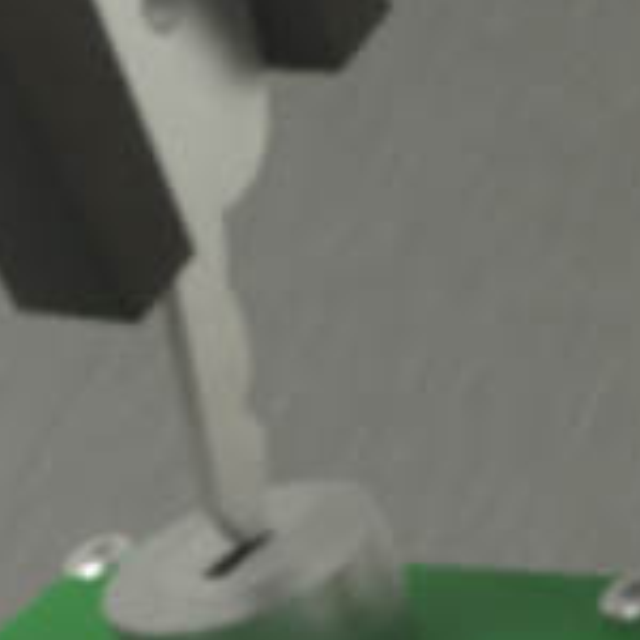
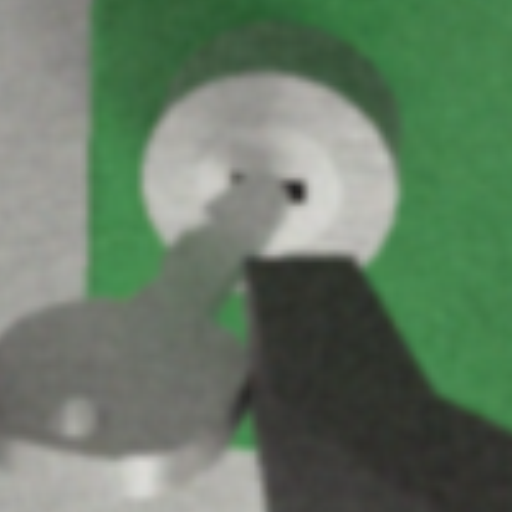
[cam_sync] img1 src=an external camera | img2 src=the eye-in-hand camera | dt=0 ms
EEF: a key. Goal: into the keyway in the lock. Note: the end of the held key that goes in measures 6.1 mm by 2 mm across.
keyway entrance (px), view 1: (239, 554)
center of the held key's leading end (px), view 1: (247, 538)
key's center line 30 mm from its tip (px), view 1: (166, 120)
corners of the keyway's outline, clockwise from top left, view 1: (199, 577), (255, 531), (278, 532), (222, 579)
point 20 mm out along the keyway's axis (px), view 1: (144, 307)
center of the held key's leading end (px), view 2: (265, 182)
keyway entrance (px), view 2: (268, 188)
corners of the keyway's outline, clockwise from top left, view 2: (230, 172), (307, 180), (305, 205), (229, 196)
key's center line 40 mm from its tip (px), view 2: (59, 456)
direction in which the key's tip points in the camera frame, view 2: [0.38, -0.40, 0.83]
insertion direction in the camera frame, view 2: [0.17, -0.43, 0.89]
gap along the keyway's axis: 1 mm
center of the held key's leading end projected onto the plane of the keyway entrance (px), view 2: (267, 174)
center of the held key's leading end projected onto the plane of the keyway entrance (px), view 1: (253, 554)

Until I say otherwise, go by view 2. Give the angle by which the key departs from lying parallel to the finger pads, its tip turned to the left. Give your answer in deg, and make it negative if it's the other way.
-24

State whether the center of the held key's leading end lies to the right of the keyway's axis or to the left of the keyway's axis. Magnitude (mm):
0 mm

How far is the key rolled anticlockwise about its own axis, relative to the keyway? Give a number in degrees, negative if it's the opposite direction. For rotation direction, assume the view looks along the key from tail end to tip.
3

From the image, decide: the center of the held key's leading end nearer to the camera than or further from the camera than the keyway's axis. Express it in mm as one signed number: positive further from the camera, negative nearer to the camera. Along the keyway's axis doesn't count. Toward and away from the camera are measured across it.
-1

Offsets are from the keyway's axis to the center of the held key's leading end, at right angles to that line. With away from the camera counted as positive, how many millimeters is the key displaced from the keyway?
-1 mm

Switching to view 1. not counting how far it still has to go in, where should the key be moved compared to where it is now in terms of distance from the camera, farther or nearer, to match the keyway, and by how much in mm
farther, 1 mm

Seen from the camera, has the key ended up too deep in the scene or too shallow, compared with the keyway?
Too shallow
